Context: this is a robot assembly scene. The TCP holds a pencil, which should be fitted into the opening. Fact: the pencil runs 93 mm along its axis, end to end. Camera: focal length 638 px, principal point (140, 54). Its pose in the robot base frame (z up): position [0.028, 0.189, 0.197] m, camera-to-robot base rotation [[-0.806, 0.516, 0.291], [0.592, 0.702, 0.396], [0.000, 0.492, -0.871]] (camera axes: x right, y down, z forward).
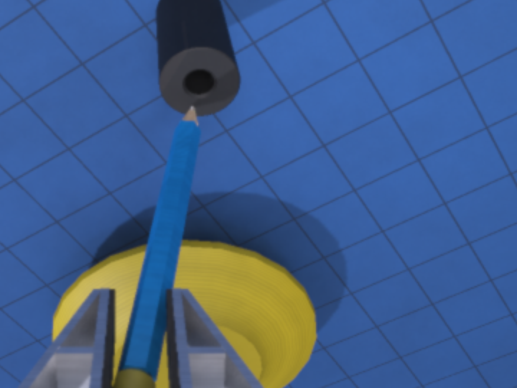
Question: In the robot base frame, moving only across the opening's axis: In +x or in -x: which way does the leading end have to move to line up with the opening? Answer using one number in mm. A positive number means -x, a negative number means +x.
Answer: 6.0
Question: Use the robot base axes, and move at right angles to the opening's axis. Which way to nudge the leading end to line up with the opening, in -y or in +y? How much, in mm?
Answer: -y, 5.3 mm
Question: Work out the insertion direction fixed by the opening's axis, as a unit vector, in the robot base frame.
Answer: [0.00, 0.00, -1.00]
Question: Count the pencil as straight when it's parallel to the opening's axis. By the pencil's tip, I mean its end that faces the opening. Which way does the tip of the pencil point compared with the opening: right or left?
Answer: Right
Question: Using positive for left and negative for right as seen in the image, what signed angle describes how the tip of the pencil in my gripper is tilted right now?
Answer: -10.7°
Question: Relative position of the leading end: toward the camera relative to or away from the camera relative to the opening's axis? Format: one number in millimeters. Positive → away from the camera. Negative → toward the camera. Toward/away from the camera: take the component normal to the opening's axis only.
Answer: 7.5
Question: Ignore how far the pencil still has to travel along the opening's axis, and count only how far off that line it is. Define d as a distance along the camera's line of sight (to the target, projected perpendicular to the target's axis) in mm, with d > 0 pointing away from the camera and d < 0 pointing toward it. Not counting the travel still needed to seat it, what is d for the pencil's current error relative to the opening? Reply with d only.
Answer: 7.5
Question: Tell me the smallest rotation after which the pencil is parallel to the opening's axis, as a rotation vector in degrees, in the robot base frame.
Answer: [-6, -9, 0]
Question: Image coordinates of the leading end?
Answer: (192, 107)
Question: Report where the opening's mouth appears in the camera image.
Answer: (199, 83)
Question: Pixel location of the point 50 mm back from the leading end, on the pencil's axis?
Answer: (166, 235)
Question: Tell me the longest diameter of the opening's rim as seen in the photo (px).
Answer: 29 px
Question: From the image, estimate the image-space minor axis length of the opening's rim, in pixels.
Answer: 25 px
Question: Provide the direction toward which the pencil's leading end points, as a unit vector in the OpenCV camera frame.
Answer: [0.19, -0.49, 0.85]
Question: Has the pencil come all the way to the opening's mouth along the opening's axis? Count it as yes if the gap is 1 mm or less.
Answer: Yes
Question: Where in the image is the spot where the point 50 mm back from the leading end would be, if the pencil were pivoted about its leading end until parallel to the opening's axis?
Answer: (209, 236)
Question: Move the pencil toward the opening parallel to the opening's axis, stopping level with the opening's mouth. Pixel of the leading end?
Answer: (192, 106)
